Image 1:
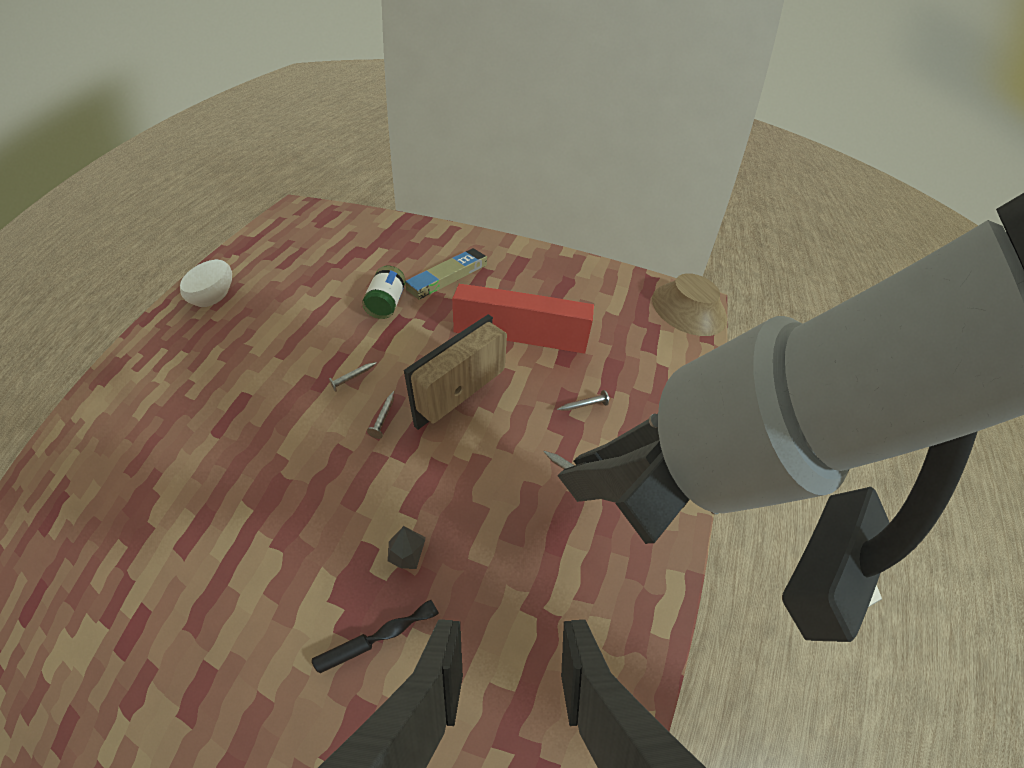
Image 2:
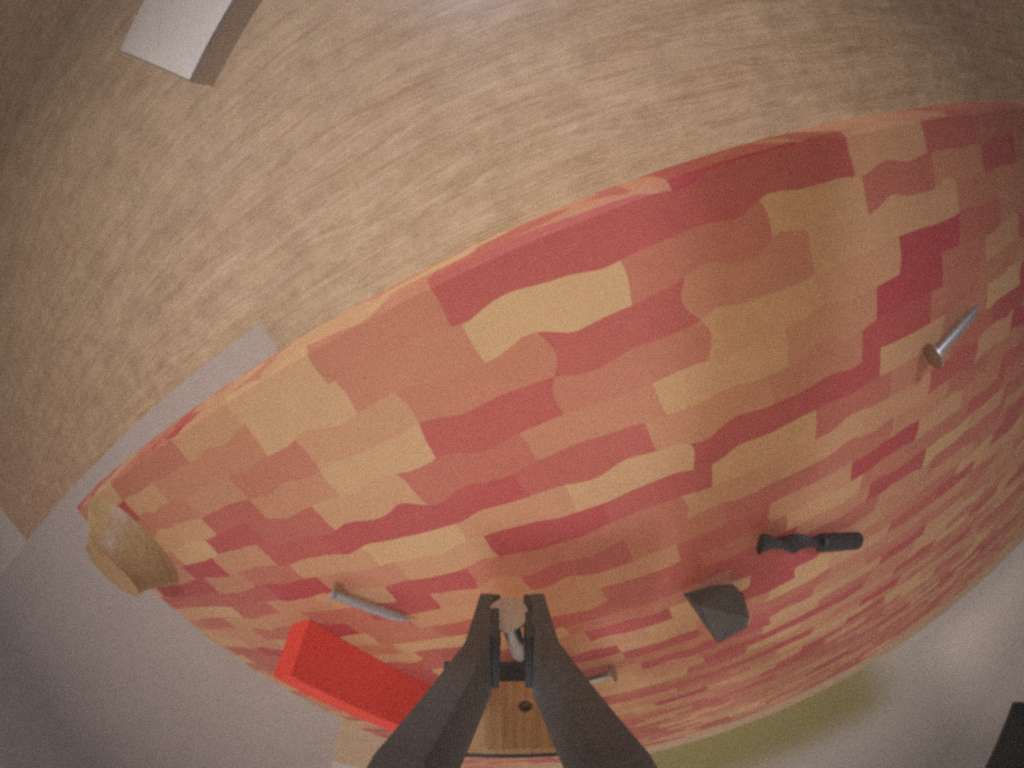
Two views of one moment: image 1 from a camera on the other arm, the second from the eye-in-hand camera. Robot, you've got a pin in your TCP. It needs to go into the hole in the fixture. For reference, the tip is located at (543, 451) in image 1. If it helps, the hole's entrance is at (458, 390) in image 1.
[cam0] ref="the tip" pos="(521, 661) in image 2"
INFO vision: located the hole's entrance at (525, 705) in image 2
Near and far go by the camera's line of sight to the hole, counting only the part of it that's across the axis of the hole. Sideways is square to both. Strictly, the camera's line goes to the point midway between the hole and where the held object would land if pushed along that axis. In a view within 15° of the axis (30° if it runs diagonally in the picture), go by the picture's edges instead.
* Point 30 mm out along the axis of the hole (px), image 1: (493, 418)
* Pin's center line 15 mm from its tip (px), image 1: (565, 465)
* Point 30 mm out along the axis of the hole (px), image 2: (524, 685)
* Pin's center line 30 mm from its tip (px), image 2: (510, 625)
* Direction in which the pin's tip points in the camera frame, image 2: [0.12, 0.86, 0.50]
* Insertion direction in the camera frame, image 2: [0.04, 0.88, 0.47]
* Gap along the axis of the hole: 0.068 m
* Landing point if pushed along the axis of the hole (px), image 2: (523, 713)
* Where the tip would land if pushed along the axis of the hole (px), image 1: (459, 385)
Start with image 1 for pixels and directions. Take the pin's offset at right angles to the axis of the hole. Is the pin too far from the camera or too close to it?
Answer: Too close to the camera, by 3 mm.
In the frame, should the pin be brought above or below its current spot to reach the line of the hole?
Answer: Below
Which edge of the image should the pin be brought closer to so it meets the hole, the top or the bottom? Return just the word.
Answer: bottom
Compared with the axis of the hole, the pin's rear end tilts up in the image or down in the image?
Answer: Up
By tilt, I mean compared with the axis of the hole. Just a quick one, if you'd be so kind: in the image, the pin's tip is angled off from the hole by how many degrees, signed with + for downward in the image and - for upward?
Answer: +4.9°
